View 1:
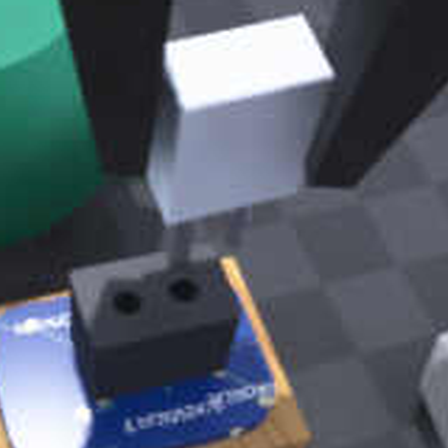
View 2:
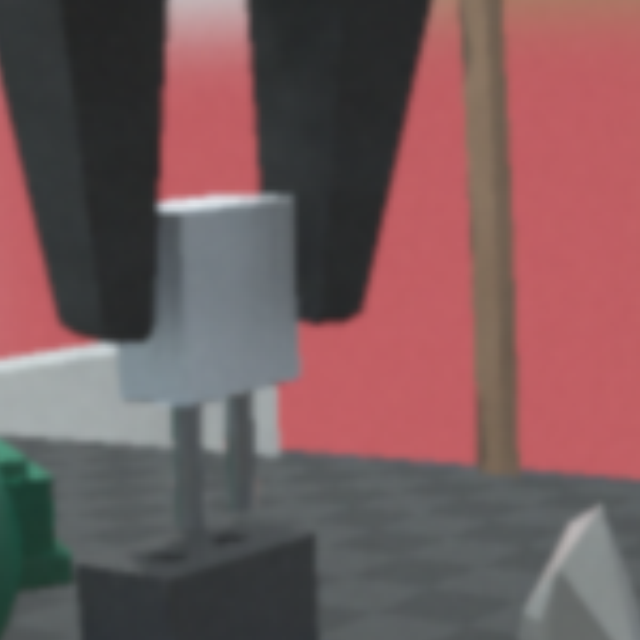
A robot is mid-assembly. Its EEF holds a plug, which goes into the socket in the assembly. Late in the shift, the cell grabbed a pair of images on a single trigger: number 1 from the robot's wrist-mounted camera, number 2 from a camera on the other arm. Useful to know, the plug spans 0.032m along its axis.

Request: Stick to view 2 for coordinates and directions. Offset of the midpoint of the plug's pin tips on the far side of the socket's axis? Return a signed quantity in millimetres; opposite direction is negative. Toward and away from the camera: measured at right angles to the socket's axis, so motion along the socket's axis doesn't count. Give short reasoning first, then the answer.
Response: View 2: lower end at (217, 516), socket at (197, 546)
View 1: lower end at (206, 246), socket at (155, 293)
Let g be the gap along the axis, d the offset away from view 2's camera, and s the offset to the right in view 2
s ≈ 2.2 mm
In view 2 it looks 2.9 mm out along the axis: 0.97 g + 0.22 d = 2.9
In view 1 it looks 7.3 mm out along the axis: 0.6 g + 0.74 d - 0.31 s = 7.3
Solving: g = 0.7 mm, d = 10.2 mm
So: 10.2
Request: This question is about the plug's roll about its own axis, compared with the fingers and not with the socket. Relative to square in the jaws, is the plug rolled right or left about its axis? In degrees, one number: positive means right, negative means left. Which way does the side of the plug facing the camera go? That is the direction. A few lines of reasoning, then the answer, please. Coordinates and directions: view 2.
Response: Across its lower end, its midline runs from (206, 514) to (228, 518)
Square in the fingers, that would run from (210, 513) to (225, 519)
So it's rolled about 19° right
So: 19
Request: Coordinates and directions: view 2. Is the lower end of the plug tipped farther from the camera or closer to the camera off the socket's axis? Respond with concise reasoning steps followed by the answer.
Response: If it were straight, the plug would be seen about 78° from end-on
It's seen about 75° from end-on
Its top leans 78 - 75 = 3° closer to the camera, so its lower end points farther from the camera
So: Farther
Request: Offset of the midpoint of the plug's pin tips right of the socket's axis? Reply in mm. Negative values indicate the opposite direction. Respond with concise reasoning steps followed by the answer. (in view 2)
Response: Lower end at (217, 516), socket at (197, 546)
Gap along the axis ≈ 0.6 mm
Pushed straight in, it lands at (217, 522)
Its miss has a component of 22.0 px right
Scale that way ≈ 10.22 px/mm
Offset = 22.0 / 10.22 = 2.2 mm
So: 2.2
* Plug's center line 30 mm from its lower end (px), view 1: (241, 74)
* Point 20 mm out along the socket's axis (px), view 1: (171, 187)
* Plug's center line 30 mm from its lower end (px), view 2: (204, 220)
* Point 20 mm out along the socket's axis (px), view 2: (184, 336)
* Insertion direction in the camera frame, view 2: [0.05, 0.97, 0.23]
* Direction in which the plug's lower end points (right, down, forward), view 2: [0.04, 0.95, 0.29]
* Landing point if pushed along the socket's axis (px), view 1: (205, 249)
